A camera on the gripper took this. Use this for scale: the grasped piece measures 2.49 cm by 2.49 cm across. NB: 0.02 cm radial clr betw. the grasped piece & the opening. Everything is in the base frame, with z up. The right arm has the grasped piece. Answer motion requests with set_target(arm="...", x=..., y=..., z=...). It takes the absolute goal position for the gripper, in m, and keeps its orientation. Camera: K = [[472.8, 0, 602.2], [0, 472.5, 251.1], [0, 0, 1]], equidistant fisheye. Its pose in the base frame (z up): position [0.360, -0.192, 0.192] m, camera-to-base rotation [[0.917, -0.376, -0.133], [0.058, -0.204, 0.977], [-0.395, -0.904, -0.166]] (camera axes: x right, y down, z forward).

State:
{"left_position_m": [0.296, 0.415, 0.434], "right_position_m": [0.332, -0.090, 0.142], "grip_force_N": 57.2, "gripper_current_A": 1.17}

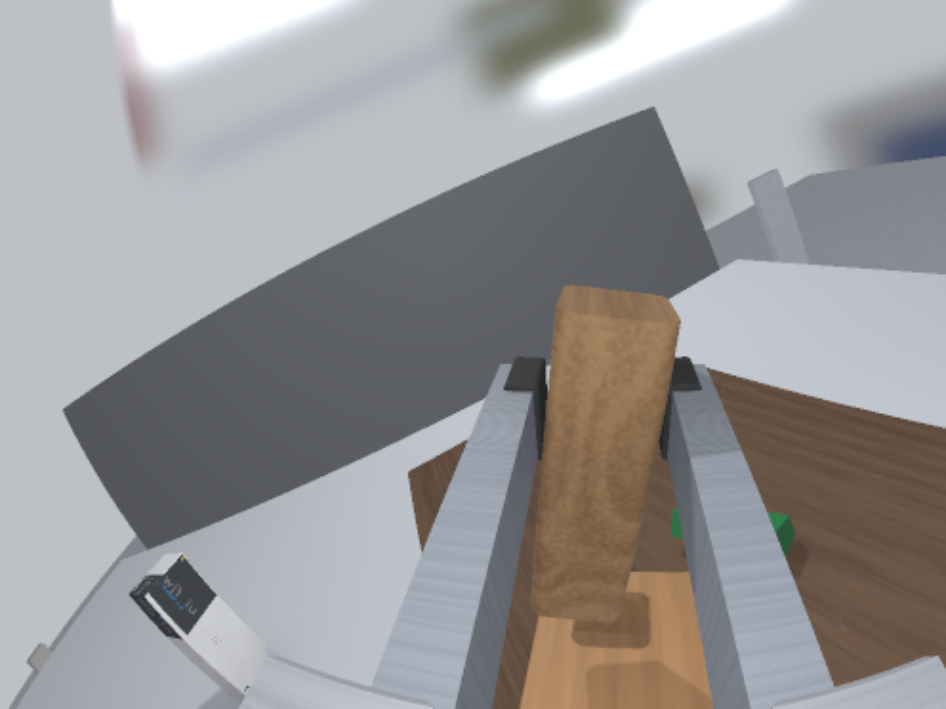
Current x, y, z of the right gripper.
[0.332, -0.090, 0.142]

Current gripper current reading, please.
1.17 A

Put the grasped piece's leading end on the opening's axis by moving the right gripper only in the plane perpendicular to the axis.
set_target(arm="right", x=0.342, y=-0.081, z=0.137)
